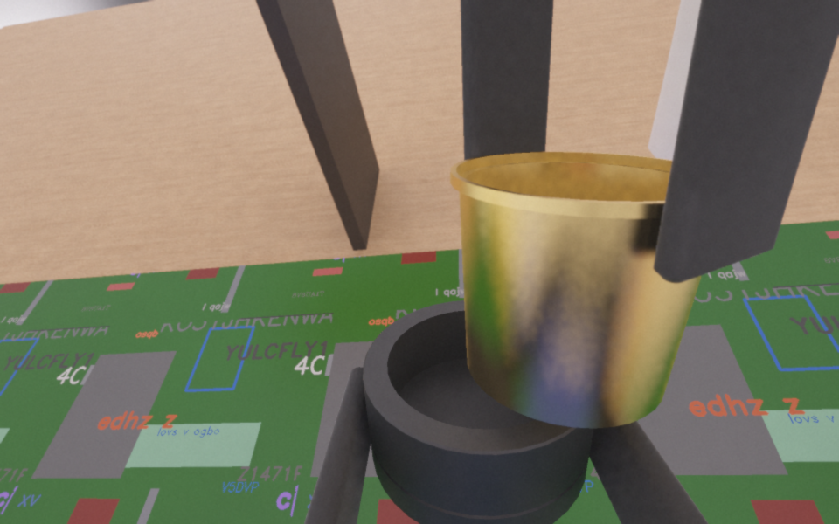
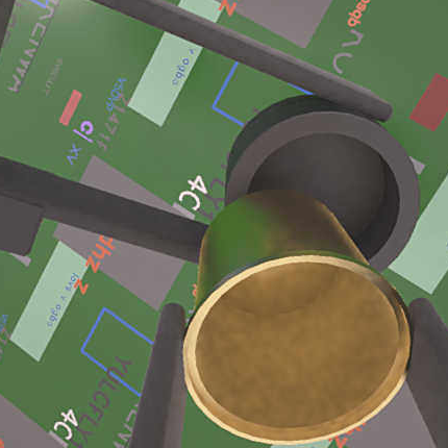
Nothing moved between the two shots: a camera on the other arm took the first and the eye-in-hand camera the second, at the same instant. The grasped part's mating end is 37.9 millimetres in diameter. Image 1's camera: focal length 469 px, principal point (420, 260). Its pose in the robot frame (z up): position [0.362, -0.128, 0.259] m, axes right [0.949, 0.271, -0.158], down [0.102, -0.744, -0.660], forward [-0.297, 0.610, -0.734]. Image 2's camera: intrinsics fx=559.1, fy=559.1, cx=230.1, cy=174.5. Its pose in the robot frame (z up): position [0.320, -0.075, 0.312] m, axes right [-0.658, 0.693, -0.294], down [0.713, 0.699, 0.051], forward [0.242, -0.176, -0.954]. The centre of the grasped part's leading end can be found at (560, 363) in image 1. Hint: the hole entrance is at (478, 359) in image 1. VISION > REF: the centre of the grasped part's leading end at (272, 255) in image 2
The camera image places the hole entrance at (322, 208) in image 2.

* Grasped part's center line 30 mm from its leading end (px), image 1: (577, 220)
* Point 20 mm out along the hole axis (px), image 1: (479, 279)
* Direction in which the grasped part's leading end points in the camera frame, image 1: [0.01, 0.93, 0.36]
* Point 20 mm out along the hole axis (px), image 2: (335, 240)
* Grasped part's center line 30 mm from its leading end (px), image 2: (292, 328)
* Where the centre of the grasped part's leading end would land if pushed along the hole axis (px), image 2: (271, 248)
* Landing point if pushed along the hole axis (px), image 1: (559, 378)

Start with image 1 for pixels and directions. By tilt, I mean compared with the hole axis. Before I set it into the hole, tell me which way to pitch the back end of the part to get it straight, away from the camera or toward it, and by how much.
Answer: Toward the camera by 6°

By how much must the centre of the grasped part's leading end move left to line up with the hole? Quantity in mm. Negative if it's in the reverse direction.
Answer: 17.0

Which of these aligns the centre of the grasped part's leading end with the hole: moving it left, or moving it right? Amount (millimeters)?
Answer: Left, 17.0 mm
